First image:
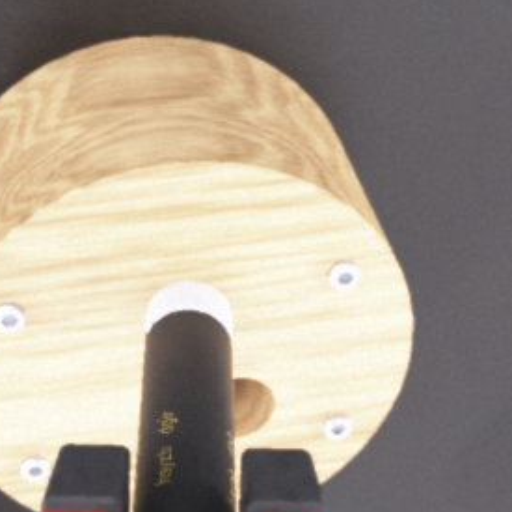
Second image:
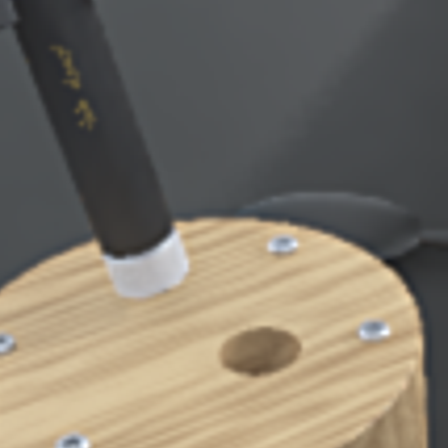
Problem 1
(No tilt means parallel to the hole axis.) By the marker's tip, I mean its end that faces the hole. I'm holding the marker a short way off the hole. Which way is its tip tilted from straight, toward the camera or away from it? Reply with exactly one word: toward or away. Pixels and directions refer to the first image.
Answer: away

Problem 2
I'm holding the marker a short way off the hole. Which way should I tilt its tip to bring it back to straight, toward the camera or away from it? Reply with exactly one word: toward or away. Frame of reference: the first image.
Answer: toward

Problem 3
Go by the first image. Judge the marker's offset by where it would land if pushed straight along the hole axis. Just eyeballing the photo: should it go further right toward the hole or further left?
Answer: It should go further right.

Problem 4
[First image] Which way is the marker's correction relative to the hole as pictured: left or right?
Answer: Right

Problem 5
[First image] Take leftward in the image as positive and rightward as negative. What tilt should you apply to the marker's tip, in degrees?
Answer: 8°

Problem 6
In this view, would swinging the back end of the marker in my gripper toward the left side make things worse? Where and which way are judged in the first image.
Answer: Yes

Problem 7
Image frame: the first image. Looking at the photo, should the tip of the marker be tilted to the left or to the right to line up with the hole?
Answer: To the left.

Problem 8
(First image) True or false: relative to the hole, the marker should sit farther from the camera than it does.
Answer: True

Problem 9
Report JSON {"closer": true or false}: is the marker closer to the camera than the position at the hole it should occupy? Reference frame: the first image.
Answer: {"closer": true}

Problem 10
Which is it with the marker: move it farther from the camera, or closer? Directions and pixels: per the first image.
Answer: Move it farther from the camera, 24 mm.
